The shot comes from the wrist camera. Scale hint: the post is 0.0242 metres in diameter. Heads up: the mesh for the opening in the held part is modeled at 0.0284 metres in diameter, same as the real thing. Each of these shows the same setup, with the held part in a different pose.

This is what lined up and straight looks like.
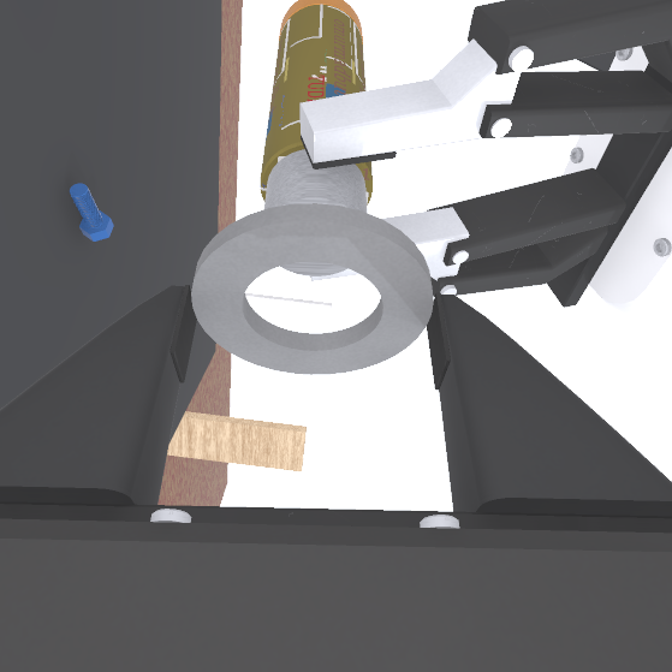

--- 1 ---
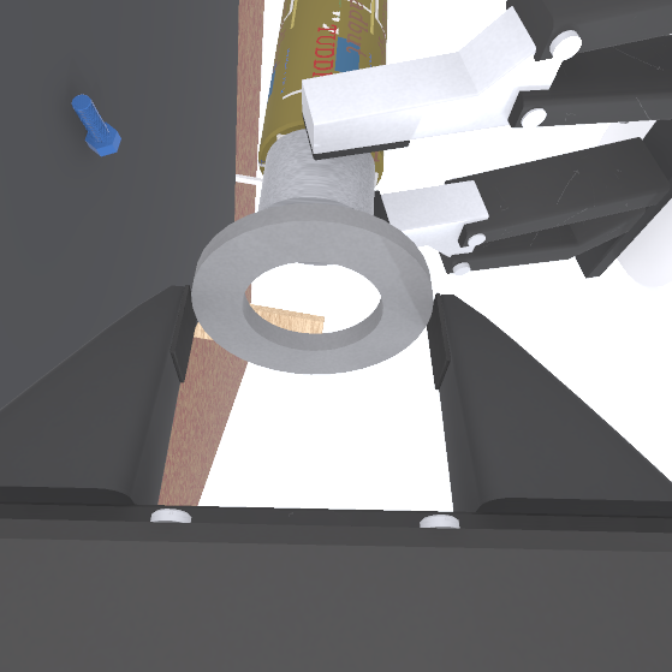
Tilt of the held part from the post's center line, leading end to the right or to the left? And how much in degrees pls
left, 3 deg
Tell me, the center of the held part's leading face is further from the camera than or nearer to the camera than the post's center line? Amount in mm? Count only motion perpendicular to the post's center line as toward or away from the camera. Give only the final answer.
further, 6.0 mm
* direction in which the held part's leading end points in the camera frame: [0.01, -0.77, 0.64]
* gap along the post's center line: 10.4 mm

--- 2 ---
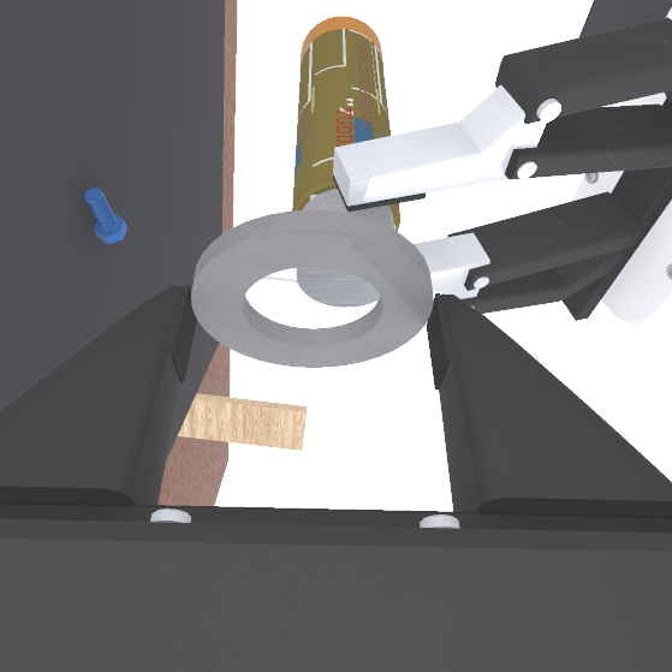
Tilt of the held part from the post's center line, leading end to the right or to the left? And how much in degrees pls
0 deg
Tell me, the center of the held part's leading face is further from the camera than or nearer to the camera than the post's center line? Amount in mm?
nearer, 10.6 mm
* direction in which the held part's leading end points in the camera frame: [0.00, -0.82, 0.58]
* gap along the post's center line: 13.0 mm

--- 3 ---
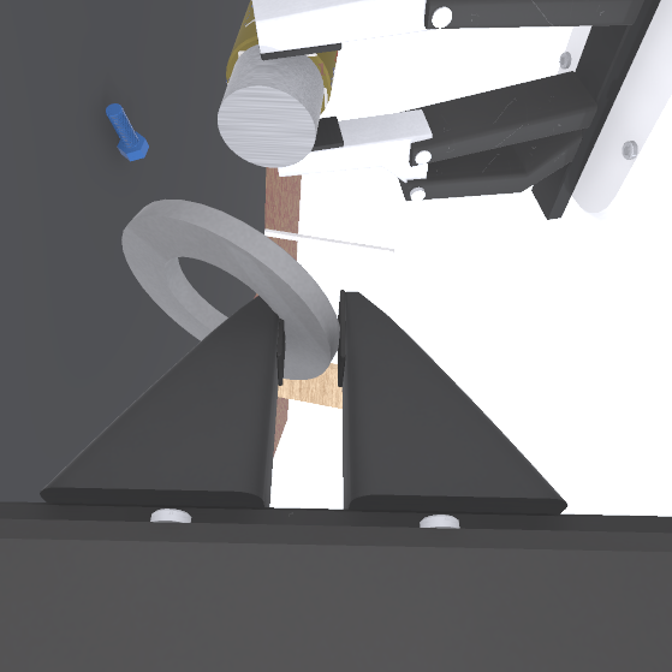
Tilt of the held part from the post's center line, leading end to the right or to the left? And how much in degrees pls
right, 20 deg
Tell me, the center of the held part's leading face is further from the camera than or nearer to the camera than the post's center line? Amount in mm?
further, 4.0 mm
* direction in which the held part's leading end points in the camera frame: [0.45, -0.74, 0.50]
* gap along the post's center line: 45.0 mm
